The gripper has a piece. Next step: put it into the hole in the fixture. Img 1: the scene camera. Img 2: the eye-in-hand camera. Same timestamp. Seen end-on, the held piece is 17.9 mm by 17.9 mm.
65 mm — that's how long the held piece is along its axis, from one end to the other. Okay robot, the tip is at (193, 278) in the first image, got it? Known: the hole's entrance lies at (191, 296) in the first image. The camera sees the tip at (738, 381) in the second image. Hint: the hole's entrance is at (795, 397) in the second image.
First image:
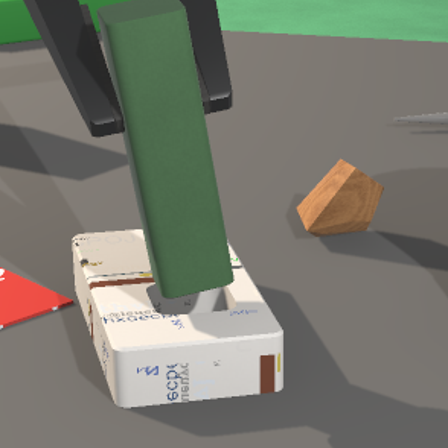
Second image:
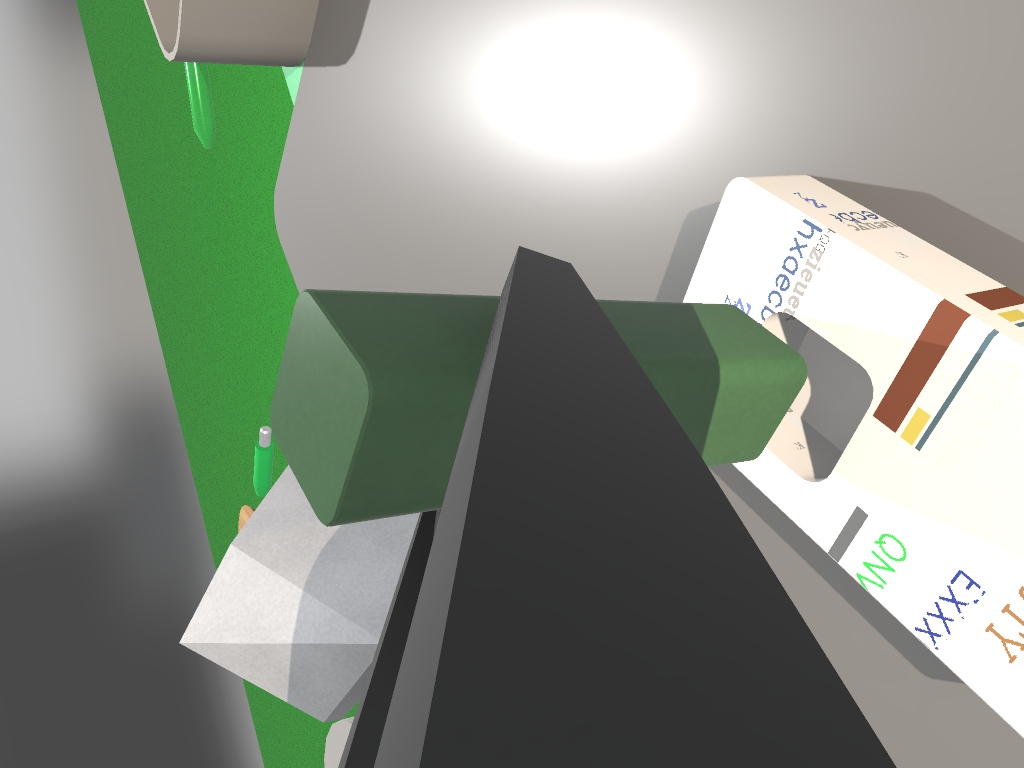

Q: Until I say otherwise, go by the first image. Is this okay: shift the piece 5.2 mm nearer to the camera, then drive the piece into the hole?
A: No. That move goes the wrong way. Swing the piece's tail end 8.9 degrees to the right, pivoting on its tip. Shift the piece 5.2 mm further from the camera. Then slide it straight in.
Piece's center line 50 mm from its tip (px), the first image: (153, 75)
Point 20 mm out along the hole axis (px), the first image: (189, 219)
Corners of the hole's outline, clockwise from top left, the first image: (143, 284), (222, 278), (240, 309), (157, 316)
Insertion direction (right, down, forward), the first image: [-0.02, 0.87, 0.49]
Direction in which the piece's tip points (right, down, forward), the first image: [0.13, 0.84, 0.52]
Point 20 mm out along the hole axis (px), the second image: (696, 422)
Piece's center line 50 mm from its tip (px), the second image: (447, 398)
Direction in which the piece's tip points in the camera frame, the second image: [0.79, -0.04, 0.61]
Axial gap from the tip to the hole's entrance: 7.0 mm
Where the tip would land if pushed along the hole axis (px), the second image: (770, 374)
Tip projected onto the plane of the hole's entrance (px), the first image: (193, 305)

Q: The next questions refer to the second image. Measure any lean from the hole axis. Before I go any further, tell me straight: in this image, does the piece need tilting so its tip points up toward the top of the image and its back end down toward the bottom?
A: Yes

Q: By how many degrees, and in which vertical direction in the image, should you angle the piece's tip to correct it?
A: 5.8° up
